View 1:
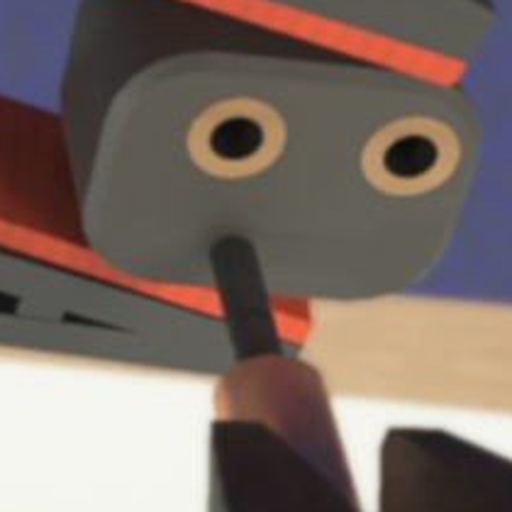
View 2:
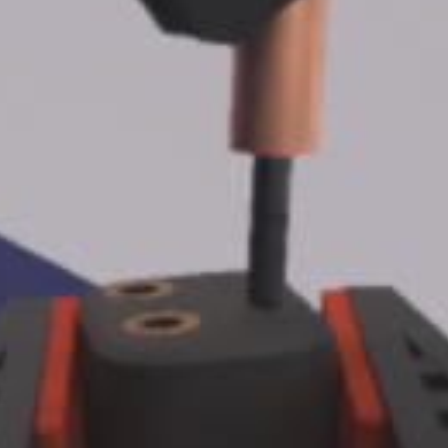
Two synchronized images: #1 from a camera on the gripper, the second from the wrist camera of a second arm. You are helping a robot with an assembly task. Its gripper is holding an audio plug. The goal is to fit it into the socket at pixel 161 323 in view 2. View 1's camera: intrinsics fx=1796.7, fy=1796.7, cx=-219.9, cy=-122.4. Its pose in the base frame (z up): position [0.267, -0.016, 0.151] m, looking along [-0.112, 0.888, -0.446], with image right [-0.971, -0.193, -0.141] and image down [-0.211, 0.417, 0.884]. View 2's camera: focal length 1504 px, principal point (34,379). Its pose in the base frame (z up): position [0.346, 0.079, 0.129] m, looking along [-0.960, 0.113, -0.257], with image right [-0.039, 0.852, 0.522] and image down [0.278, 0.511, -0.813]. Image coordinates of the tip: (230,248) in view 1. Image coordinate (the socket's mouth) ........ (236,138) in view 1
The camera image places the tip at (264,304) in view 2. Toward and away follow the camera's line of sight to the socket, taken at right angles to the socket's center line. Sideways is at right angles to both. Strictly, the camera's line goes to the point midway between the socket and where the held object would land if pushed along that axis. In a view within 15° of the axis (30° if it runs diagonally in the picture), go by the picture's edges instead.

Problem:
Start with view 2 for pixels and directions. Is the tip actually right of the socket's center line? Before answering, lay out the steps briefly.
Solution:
Tip at (264,304), socket at (161,323)
Gap along the axis ≈ 0.3 mm
Pushed straight in, it lands at (264,307)
Its miss has a component of 103.8 px right
Scale that way ≈ 11.22 px/mm
Offset = 103.8 / 11.22 = 9.3 mm
So: Yes
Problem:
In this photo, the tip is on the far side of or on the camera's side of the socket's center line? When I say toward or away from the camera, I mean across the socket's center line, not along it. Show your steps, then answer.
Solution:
View 2: tip at (264,304), socket at (161,323)
View 1: tip at (230,248), socket at (236,138)
Let g be the gap along the axis, d the offset away from view 2's camera, and s the offset to the right in view 2
s ≈ 9.2 mm
In view 2 it looks 1.1 mm out along the axis: 0.96 g + 0.26 d - 0.01 s = 1.1
In view 1 it looks -3.0 mm across the axis (right is positive): 0.77 d - 0.63 s = -3.0
Solving: g = 0.3 mm, d = 3.6 mm
So: Far side
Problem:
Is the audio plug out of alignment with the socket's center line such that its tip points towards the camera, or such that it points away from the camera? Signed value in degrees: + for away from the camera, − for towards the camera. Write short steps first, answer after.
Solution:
If it were straight, the audio plug would be seen about 75° from end-on
It's seen about 77° from end-on
Its tail end leans 77 - 75 = 2° away from the camera, so its tip points towards the camera
So: -2
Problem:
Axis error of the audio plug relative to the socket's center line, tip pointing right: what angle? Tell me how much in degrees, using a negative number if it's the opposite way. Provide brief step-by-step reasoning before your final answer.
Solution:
Tip at (264,304)
20 mm back along its center line: (276,80)
If it were straight, that would be at (256,81)
The difference has a component of 20.3 px right
At about 11.68 px/mm, that's 20.3 / 11.68 = 1.7 mm
Its tail end leans asin(1.7 / 20) = 5° that way, so its tip points left
So: -5
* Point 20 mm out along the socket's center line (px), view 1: (302,327)
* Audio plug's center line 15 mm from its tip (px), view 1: (272,406)
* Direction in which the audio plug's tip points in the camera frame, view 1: [0.02, -0.54, 0.84]
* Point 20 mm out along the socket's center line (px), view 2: (149,96)
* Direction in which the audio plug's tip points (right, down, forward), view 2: [-0.01, 0.96, 0.28]
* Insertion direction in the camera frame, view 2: [0.08, 0.95, 0.29]
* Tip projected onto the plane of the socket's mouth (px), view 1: (230,246)
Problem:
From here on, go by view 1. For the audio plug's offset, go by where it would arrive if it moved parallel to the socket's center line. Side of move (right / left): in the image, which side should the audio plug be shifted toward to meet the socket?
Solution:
Right
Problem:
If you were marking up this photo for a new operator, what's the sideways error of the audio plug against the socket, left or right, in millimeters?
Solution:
Left, 2.9 mm
